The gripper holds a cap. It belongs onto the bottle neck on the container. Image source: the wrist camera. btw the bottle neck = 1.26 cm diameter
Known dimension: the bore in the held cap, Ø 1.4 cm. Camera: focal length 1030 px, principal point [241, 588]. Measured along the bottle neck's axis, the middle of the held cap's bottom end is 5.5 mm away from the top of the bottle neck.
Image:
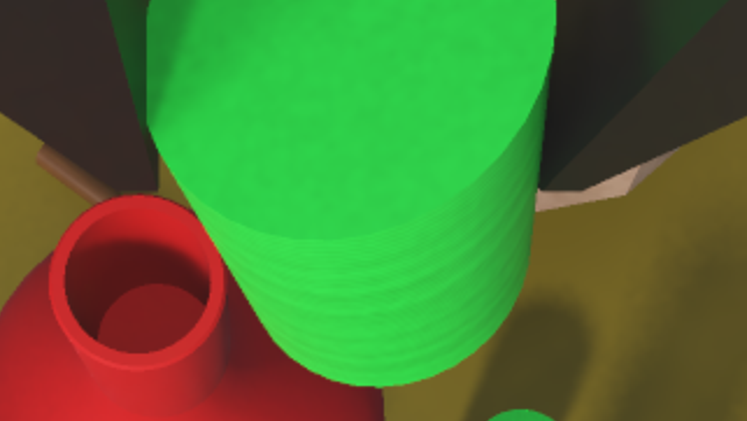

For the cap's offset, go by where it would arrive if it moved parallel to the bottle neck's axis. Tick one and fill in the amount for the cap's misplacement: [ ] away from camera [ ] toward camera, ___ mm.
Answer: Away from camera, 0.9 mm
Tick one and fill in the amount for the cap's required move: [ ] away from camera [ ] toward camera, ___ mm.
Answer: Toward camera, 0.9 mm
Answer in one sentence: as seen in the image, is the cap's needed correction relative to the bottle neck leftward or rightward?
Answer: Its needed correction is leftward.
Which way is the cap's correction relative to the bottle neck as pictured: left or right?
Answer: Left
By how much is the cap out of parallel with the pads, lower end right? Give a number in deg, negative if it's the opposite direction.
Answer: 13
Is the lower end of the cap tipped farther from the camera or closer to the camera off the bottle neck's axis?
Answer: Closer
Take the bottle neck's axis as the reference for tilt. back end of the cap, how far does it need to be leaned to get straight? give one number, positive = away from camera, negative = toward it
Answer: -4°
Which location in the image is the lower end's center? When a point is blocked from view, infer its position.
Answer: [384, 250]
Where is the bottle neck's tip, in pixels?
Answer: [137, 280]
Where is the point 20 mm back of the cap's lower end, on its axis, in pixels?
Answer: [344, 69]
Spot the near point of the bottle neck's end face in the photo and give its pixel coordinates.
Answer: [133, 369]
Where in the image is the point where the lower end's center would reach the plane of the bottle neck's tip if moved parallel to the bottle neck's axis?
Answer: [373, 277]
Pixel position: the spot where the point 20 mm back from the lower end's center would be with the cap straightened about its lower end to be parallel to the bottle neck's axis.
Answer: [446, 93]
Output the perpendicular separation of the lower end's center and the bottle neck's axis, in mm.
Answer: 16.5 mm
